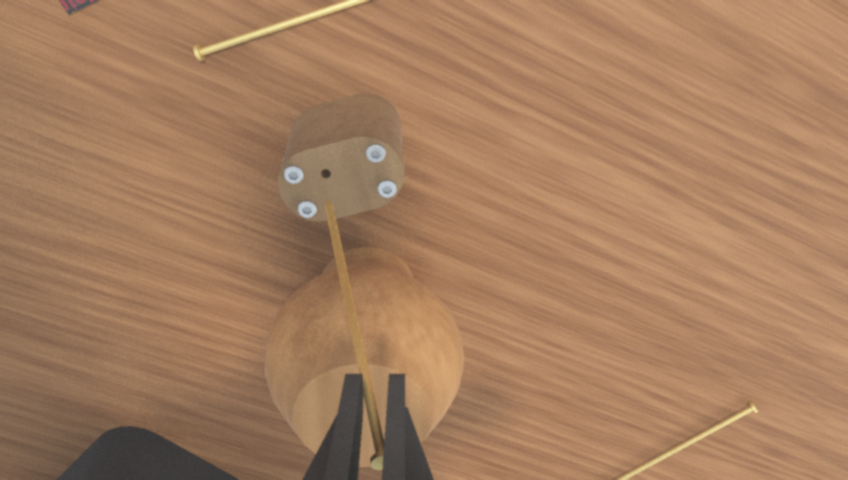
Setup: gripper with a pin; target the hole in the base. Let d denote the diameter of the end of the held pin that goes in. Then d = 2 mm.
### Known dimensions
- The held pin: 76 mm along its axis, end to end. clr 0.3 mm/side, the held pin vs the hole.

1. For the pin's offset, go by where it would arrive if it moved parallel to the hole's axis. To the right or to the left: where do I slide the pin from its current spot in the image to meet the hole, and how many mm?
To the left, 1.3 mm
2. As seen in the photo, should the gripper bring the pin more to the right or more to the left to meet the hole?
It should bring it more to the left.
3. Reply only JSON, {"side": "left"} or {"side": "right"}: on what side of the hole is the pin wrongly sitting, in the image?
{"side": "right"}
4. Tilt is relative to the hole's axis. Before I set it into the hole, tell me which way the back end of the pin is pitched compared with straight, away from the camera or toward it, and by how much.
Away from the camera by 8°
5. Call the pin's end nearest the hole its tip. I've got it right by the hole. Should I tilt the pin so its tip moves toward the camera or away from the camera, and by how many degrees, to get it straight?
Tip away from the camera, 8°
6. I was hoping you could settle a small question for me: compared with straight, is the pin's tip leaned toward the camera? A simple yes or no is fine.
Yes
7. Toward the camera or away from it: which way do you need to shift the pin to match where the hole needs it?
Toward
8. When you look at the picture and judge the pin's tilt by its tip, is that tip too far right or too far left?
The tip is too far left.
